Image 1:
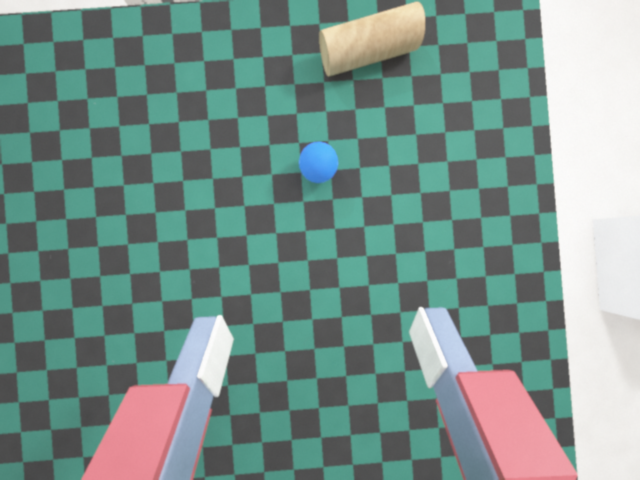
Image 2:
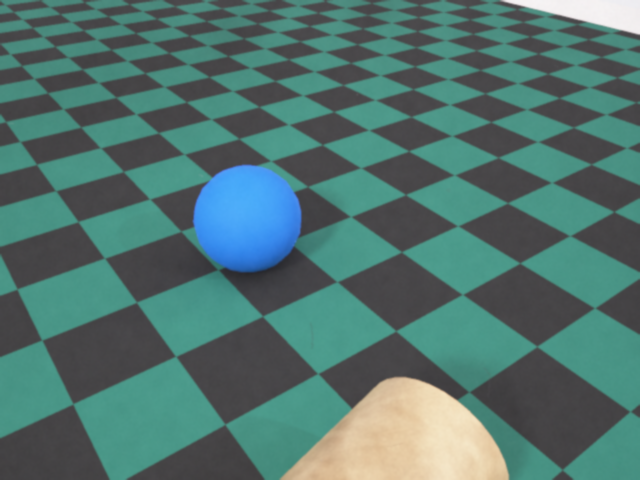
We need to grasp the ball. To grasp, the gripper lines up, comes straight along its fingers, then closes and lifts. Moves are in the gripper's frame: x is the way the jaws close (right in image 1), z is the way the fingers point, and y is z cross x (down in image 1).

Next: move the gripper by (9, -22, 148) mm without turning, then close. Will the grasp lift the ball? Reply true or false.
true

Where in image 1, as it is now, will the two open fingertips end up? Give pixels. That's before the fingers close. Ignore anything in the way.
(272, 170) and (376, 166)
